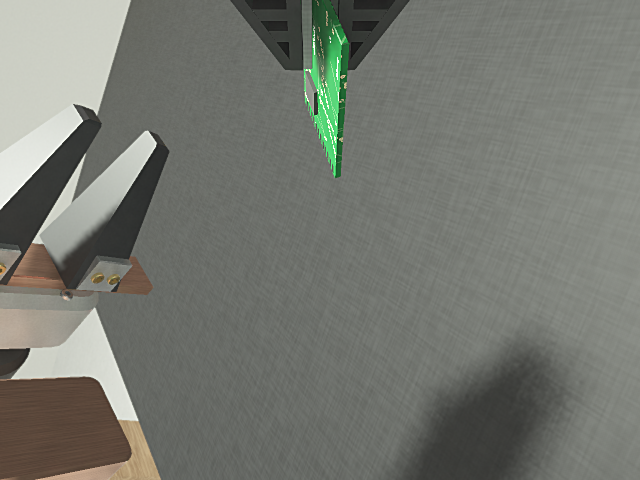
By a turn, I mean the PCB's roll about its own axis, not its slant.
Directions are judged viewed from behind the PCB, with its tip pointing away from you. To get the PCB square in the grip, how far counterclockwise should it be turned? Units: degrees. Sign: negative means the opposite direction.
-19
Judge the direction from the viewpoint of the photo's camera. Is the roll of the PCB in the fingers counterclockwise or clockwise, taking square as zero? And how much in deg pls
Counterclockwise, 19°
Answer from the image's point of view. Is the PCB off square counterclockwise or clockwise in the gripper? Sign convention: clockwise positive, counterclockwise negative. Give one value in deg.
-19
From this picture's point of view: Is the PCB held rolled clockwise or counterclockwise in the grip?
Counterclockwise
